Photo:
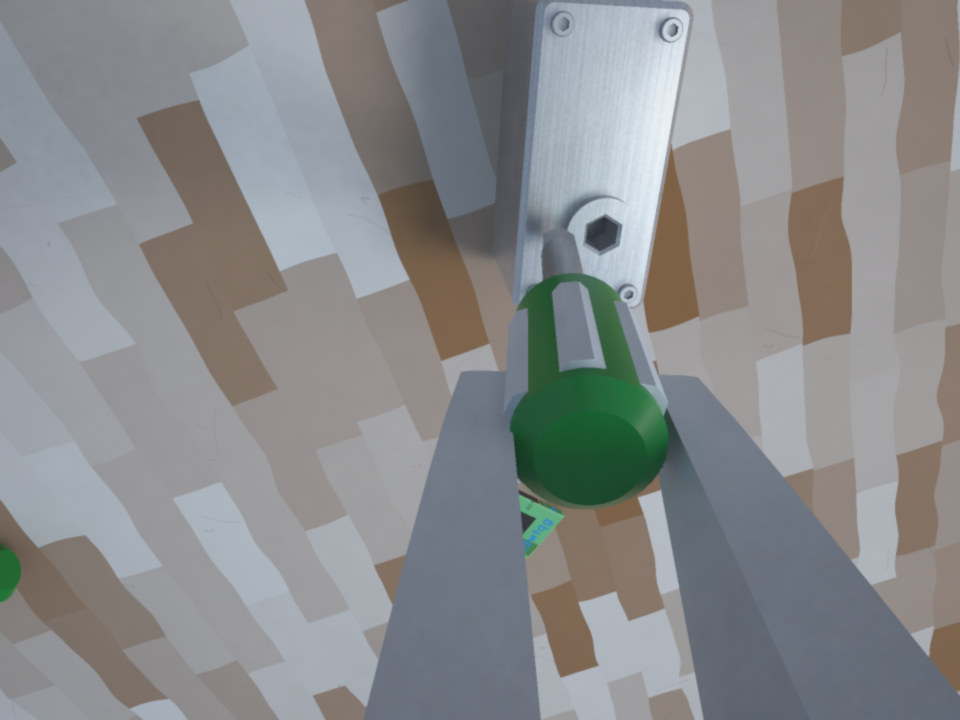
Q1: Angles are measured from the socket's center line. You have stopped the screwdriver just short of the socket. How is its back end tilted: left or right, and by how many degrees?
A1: Left, 10.8°

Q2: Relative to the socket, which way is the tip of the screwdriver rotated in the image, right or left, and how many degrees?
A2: Right, 10.8 degrees

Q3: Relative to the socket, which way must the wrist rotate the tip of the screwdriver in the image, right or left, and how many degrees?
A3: Left, 10.8 degrees

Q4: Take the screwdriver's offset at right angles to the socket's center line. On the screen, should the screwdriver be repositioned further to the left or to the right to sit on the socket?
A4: It should be repositioned further to the right.

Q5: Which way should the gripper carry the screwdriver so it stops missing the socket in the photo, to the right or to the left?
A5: It should carry it to the right.

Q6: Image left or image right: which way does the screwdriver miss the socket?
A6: Image left

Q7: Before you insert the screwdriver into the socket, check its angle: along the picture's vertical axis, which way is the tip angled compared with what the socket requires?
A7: Down

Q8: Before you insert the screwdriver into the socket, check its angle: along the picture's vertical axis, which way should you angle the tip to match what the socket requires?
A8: Up

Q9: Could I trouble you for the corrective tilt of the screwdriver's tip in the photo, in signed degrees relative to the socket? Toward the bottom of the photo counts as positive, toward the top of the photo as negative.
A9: -2.3°
